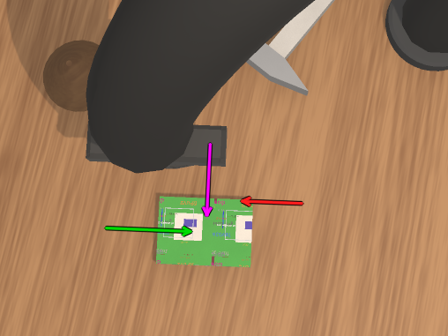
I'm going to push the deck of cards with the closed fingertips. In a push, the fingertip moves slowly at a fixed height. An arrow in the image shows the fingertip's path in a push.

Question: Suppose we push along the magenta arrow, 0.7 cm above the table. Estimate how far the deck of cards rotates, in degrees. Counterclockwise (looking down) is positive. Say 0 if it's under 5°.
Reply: 0
